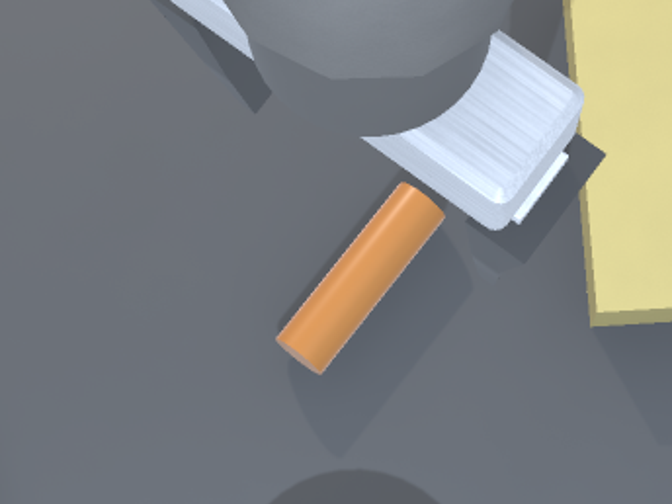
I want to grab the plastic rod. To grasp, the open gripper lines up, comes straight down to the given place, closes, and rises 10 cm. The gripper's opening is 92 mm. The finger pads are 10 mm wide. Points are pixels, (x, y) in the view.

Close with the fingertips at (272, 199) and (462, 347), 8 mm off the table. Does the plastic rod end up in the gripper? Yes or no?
Yes
